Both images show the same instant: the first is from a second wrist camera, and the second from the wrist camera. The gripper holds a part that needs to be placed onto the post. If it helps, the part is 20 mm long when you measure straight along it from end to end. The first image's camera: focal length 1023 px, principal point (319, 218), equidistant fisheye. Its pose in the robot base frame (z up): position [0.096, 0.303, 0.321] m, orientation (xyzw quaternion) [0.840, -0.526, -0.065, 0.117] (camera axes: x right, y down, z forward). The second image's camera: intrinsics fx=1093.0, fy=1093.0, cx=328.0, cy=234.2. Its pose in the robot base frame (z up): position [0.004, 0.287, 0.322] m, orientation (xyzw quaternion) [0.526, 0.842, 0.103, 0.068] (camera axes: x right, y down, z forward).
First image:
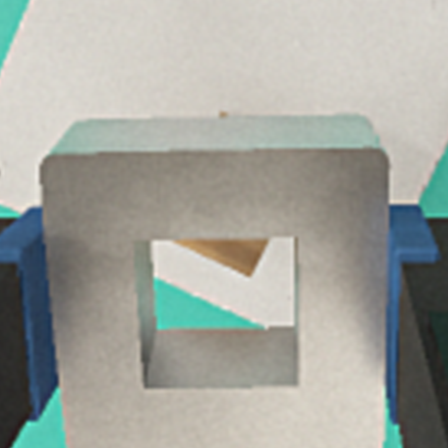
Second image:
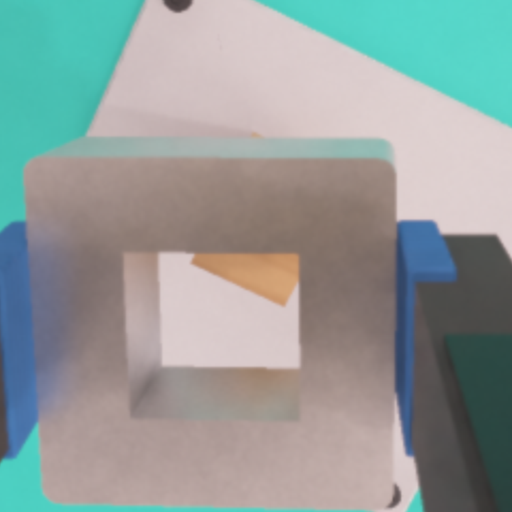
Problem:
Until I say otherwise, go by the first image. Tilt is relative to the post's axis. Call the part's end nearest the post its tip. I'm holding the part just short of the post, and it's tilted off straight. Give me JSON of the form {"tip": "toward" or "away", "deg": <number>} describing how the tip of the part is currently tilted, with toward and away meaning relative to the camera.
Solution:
{"tip": "toward", "deg": 2}
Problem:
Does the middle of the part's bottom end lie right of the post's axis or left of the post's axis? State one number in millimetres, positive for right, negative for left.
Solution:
1.3
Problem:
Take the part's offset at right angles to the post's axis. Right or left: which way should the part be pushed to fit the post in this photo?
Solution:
It should be pushed to the left.
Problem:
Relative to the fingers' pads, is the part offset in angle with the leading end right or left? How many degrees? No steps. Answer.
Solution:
3° left
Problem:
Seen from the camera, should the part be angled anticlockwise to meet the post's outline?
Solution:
No
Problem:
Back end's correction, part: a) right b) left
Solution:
b
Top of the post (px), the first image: (227, 215)
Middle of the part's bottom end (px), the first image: (223, 262)
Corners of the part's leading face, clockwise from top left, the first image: (66, 119), (373, 113), (368, 391), (89, 396)
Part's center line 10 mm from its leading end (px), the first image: (220, 287)
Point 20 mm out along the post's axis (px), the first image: (217, 249)
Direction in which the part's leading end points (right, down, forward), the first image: [-0.06, -0.30, 0.95]
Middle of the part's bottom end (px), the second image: (234, 294)
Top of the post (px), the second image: (259, 240)
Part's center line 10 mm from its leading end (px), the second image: (224, 315)
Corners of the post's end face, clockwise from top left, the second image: (233, 170), (330, 216), (284, 307), (189, 263)
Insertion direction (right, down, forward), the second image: [0.01, -0.24, 0.97]
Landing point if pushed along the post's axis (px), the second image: (250, 243)
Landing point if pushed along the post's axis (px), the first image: (235, 212)
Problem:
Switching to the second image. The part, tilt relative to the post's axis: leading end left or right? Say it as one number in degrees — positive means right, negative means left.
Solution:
3
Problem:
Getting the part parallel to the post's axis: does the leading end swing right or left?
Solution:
Left
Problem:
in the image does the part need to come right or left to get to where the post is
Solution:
right
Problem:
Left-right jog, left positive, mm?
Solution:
-1.3 mm
